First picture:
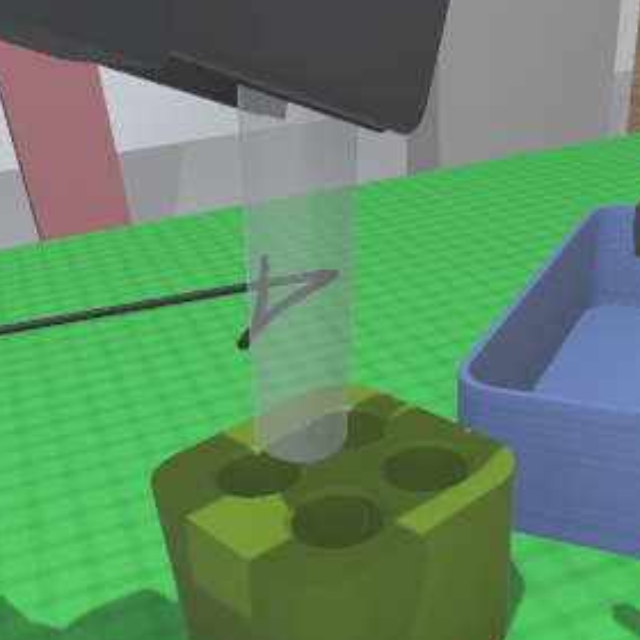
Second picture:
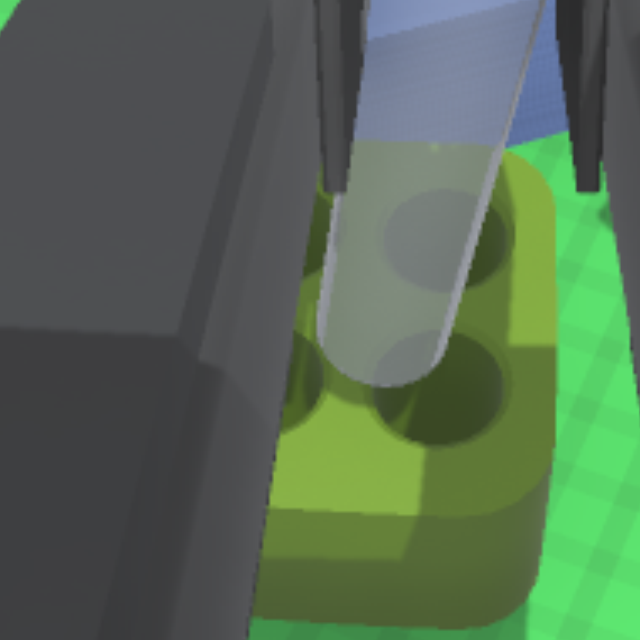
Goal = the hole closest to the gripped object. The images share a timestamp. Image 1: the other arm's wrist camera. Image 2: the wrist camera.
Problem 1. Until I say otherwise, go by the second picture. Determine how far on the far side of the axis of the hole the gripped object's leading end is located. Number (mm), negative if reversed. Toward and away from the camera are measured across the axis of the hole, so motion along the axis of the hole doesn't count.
-0.3
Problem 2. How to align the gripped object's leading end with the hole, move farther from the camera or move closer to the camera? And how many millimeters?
Farther, 0.3 mm
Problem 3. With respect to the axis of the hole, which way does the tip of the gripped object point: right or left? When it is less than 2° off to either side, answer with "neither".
Left
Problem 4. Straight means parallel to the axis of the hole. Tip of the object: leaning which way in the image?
Left
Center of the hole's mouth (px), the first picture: (336, 515)
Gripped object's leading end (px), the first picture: (300, 437)
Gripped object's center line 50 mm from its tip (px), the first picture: (298, 157)
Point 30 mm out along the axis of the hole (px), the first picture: (322, 371)
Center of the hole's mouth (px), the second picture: (437, 382)
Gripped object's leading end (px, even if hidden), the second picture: (381, 332)
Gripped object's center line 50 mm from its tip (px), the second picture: (435, 86)
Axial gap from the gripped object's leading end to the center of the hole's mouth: 14.9 mm
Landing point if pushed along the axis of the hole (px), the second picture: (386, 387)
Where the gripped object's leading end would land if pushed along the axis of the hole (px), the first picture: (308, 504)
